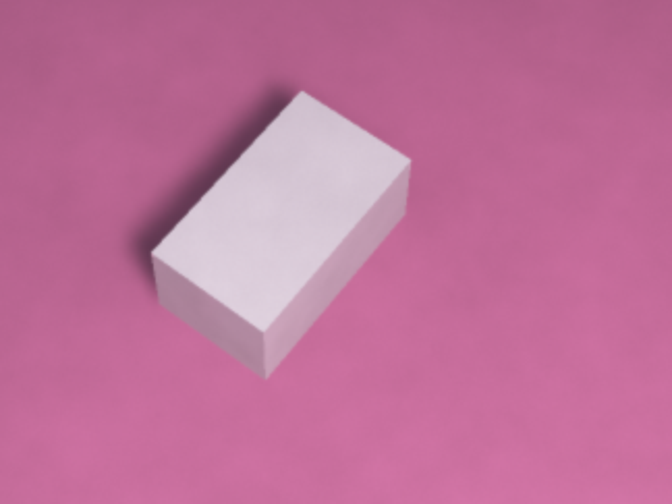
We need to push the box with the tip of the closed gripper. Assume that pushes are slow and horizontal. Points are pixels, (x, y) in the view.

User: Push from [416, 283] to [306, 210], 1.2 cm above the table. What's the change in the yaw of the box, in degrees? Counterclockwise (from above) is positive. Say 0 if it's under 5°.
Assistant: 24
